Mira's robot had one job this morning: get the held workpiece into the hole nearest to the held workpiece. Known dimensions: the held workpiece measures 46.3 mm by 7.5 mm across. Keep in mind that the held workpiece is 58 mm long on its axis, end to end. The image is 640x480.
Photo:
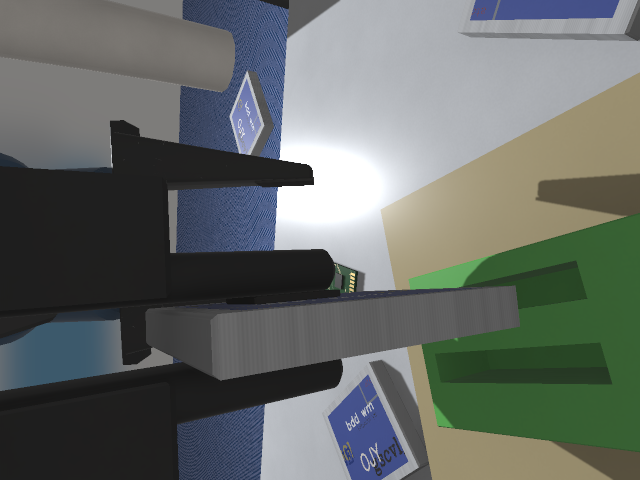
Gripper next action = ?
Twist the held workpiece 8.5° counterclockwise, as seen from its rear end. Then push it straight in.
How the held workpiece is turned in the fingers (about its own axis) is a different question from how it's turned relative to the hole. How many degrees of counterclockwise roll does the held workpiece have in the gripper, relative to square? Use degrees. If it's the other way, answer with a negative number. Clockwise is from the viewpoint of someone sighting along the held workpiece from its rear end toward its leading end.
0.0
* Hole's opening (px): [489, 296]
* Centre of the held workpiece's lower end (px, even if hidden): [428, 304]
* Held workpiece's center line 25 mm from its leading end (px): [338, 315]
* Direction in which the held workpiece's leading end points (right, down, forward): [0.85, 0.00, 0.52]
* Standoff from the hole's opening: 22 mm
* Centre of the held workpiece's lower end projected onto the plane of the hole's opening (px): [490, 297]
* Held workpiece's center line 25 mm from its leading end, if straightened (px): [338, 316]
